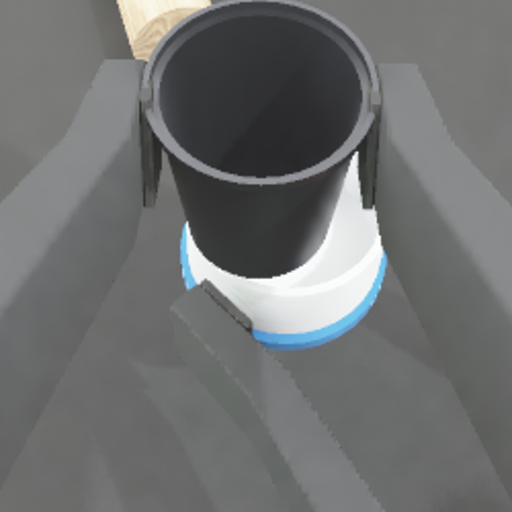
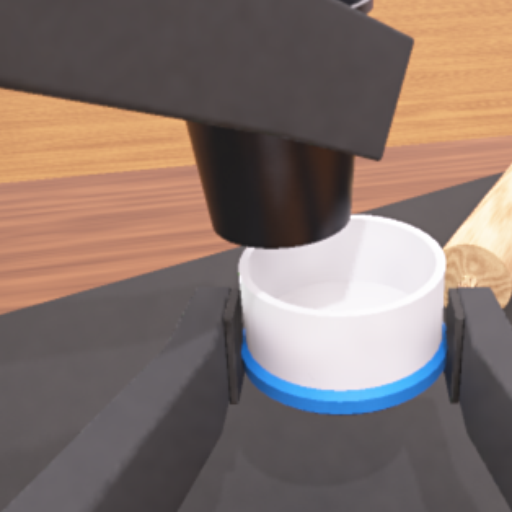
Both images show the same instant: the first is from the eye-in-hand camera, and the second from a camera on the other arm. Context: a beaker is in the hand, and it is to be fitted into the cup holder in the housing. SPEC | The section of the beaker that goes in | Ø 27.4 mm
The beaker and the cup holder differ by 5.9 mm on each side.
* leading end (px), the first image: (259, 215)
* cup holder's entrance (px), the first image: (288, 202)
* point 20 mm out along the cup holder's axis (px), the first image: (294, 148)
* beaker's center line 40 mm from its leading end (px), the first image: (260, 89)
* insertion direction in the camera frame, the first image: [-0.07, 0.60, 0.80]
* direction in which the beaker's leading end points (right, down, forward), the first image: [-0.04, 0.59, 0.80]
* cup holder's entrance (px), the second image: (342, 260)
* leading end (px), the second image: (281, 217)
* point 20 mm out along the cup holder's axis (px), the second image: (339, 170)
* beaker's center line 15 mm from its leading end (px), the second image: (275, 144)
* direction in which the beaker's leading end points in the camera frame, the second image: [0.03, 0.84, 0.54]
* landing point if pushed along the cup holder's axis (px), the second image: (285, 268)
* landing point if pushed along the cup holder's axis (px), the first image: (257, 244)
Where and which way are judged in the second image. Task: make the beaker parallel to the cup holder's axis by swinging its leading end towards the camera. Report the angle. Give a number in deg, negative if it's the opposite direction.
-1
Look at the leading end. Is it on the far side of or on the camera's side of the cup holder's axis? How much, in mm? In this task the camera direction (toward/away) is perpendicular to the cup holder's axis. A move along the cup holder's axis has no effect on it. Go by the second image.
camera's side, 2.3 mm
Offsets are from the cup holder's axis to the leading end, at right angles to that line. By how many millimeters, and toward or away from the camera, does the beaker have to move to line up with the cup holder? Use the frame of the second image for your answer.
2.3 mm away from the camera.
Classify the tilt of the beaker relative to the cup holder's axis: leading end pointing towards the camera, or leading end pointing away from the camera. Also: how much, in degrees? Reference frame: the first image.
0°
